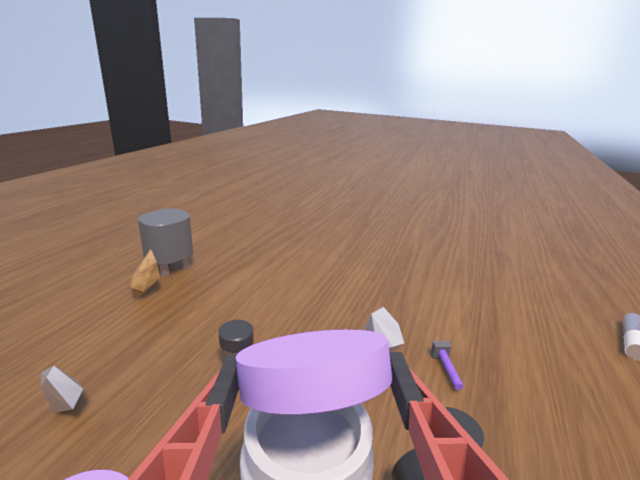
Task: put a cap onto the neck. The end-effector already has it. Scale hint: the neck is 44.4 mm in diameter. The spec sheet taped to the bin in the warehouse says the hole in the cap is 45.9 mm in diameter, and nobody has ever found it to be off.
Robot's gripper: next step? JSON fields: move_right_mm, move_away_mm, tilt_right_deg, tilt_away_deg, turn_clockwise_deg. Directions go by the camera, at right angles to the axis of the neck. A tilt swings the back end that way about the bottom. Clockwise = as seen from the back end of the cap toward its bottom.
{"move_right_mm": -1.8, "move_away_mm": -0.1, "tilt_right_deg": 9, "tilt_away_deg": -26, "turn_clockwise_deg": 0}
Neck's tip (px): (308, 423)
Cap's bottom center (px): (316, 384)
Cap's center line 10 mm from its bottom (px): (312, 353)
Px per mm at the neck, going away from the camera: 2.4
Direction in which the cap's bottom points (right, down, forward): [0.11, 0.99, -0.03]
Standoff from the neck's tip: 0.0182 m
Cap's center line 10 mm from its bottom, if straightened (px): (317, 360)
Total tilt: 28°
